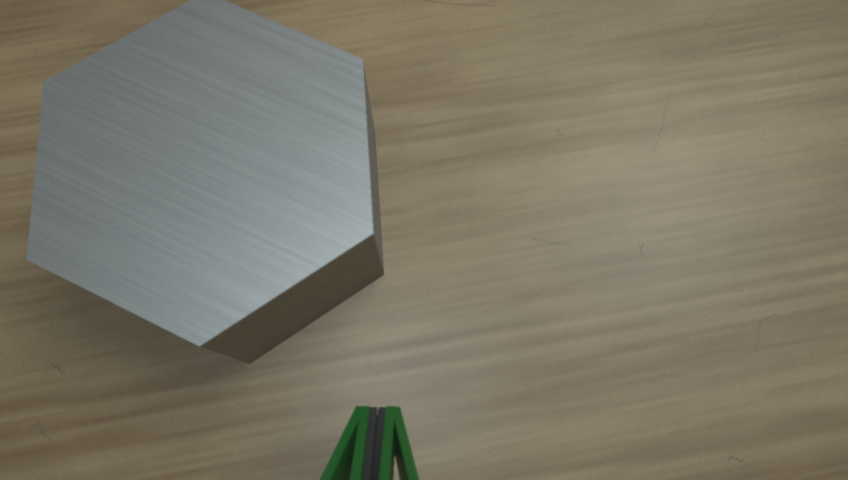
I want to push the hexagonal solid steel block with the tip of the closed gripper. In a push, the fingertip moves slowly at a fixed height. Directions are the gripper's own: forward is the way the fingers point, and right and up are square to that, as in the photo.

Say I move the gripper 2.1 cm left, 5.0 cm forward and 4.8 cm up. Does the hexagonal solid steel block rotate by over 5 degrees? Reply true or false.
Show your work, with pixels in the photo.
The push goes from [378, 422] to [305, 135].
In the photo, it goes mostly up.
The center of mass is at [228, 186]. Projected to the push's height, it's at [219, 175].
The push's line passes right of the center of mass.
Pushing up, right of the center of mass, turns it counterclockwise.
Answer: true

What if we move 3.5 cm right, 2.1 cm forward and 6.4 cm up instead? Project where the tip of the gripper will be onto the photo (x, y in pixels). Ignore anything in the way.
[550, 114]

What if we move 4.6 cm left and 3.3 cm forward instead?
[216, 328]

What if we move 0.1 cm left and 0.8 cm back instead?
[373, 450]

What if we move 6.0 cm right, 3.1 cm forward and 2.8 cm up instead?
[634, 246]

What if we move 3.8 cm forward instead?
[388, 318]
